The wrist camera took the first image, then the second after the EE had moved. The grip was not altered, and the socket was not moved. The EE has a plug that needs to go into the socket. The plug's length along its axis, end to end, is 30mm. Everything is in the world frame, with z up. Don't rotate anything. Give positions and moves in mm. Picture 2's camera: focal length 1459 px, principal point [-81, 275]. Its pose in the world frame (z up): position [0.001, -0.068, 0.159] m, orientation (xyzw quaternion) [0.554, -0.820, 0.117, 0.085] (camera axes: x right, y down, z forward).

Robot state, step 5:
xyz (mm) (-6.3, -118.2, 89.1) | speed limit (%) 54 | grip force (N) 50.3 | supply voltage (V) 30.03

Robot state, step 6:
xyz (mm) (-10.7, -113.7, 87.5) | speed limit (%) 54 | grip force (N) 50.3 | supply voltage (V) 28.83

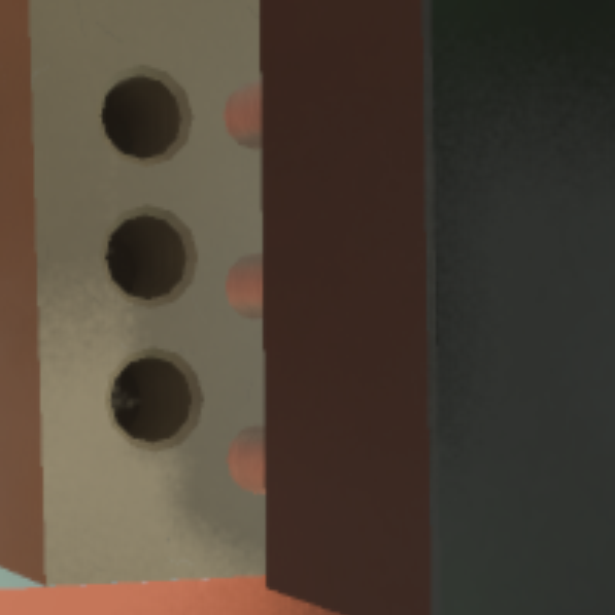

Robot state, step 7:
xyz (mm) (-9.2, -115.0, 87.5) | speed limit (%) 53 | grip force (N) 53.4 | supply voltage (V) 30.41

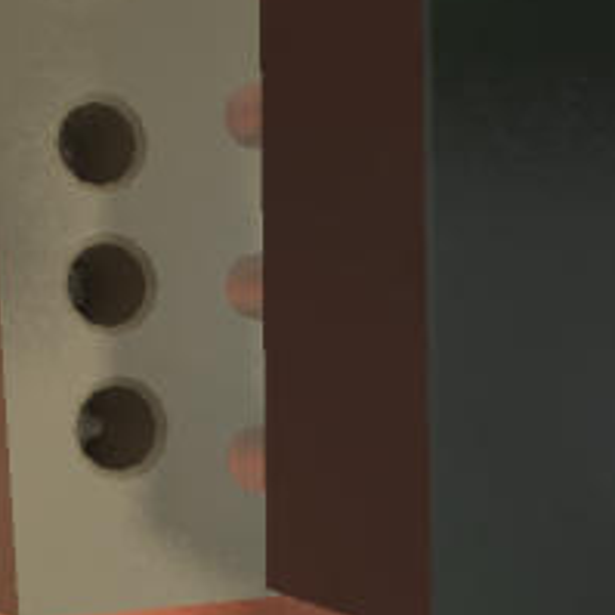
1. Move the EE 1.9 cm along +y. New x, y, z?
(-9.2, -96.0, 87.5)
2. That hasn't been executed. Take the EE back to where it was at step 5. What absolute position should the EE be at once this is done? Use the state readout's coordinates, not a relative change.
(-6.3, -118.2, 89.1)
